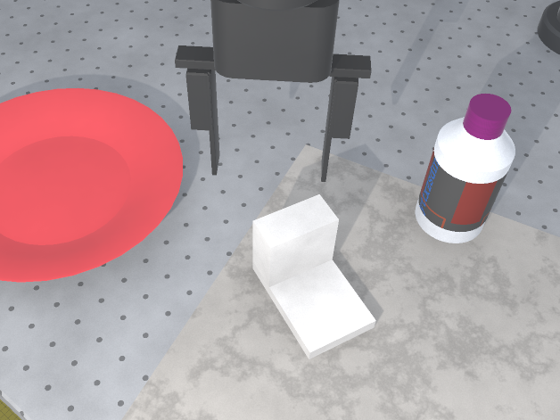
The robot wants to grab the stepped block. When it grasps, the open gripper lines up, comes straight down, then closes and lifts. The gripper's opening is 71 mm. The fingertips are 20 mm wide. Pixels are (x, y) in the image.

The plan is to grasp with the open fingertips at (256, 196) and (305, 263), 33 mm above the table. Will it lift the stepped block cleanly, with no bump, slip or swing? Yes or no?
Yes
